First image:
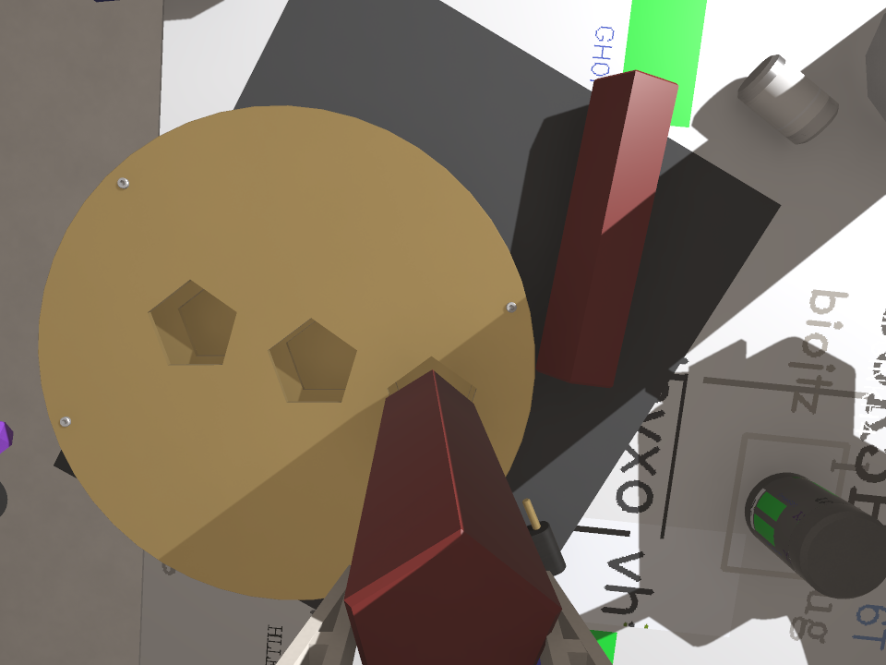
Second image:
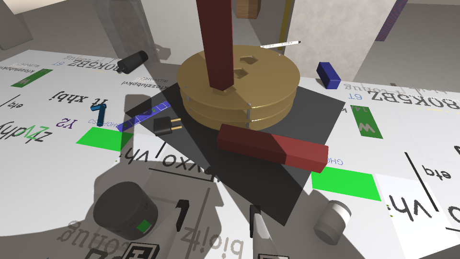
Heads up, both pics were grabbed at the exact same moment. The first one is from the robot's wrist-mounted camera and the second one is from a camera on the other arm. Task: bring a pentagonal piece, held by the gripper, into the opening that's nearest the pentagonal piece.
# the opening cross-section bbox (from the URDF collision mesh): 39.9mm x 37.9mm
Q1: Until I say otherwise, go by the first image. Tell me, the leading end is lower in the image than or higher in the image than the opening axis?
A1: Lower
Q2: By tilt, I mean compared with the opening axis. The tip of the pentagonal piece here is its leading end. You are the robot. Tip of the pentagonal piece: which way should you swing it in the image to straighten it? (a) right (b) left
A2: a
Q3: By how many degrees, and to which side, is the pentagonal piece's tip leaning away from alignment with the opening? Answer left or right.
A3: 4.3 degrees, left
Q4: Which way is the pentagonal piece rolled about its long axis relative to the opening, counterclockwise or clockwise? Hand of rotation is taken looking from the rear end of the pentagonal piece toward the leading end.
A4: Clockwise
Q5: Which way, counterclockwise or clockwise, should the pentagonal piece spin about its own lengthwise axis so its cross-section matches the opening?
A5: Counterclockwise
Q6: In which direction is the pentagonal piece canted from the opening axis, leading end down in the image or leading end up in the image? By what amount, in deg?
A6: Up, 0.8°
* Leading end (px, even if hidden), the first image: [428, 414]
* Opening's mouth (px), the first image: [431, 402]
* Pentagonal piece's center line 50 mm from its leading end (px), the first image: [432, 454]
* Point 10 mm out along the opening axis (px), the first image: [430, 408]
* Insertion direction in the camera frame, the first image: [0.02, -0.11, 0.99]
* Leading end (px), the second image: [221, 83]
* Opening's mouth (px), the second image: [223, 89]
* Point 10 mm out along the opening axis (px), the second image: [223, 83]
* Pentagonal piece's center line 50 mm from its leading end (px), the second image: [218, 53]
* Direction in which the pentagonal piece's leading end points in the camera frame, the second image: [0.03, 0.63, 0.78]
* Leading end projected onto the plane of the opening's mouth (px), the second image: [222, 88]
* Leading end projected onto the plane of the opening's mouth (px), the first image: [429, 408]
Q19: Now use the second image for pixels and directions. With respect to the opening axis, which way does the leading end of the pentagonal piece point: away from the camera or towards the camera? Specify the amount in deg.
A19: Away, 4.1°
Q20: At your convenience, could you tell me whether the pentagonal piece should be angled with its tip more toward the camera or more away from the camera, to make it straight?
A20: Toward
